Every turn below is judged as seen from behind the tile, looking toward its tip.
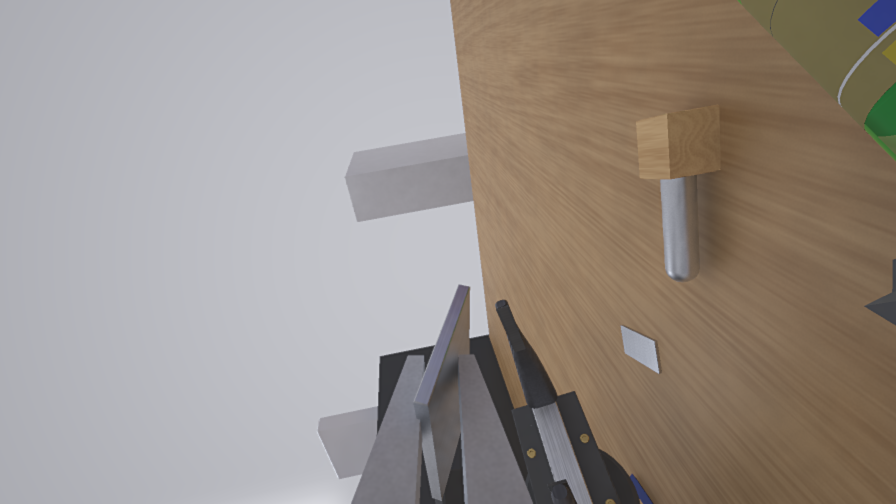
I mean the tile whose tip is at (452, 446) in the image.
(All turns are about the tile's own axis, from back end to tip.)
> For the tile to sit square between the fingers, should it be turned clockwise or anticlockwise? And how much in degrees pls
anticlockwise, 18 degrees

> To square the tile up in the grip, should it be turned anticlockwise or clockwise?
anticlockwise
